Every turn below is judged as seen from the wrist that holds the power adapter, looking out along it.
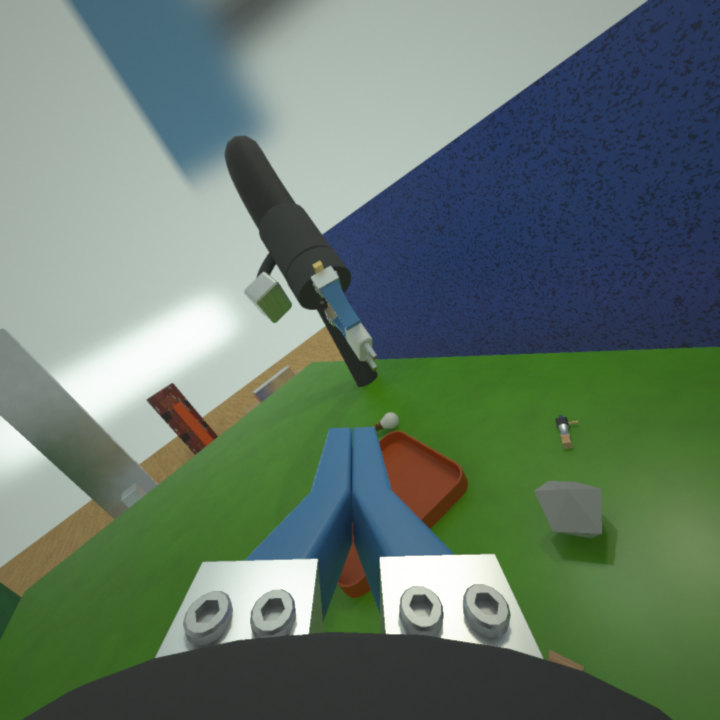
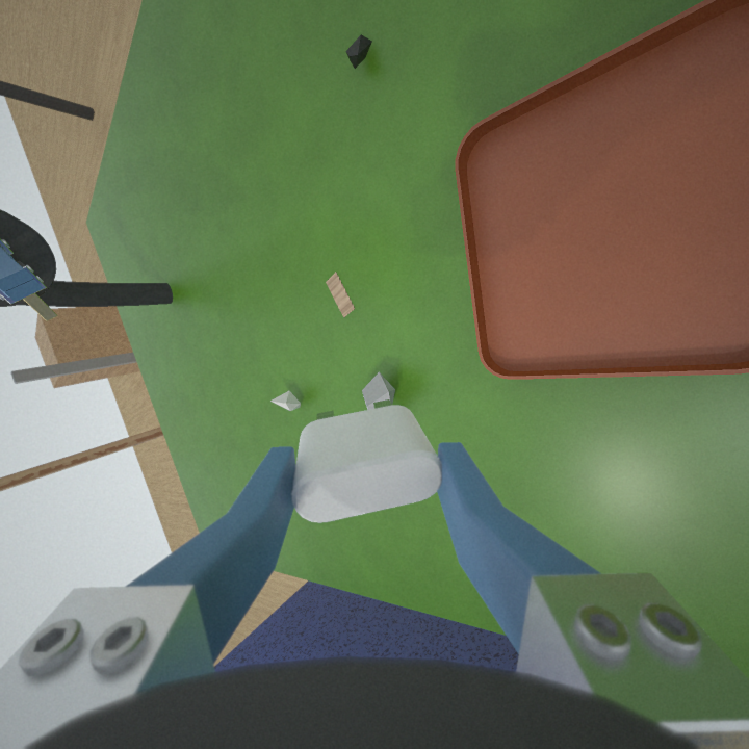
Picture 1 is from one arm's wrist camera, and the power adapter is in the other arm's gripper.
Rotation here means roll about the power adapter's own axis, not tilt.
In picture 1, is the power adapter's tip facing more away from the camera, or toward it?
toward
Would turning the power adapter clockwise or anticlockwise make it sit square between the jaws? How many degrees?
clockwise, 7 degrees
